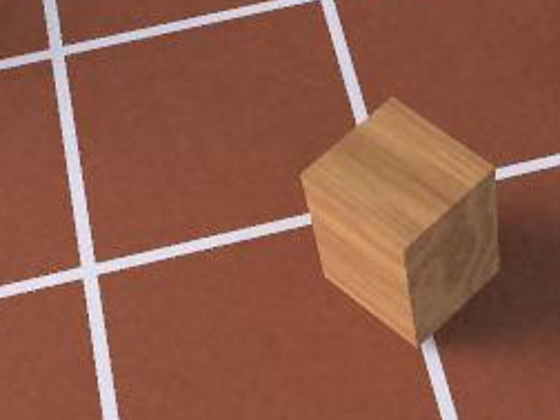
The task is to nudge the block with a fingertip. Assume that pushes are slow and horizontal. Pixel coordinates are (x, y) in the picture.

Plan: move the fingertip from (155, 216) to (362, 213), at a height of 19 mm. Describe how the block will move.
It slides along with almost no turn.
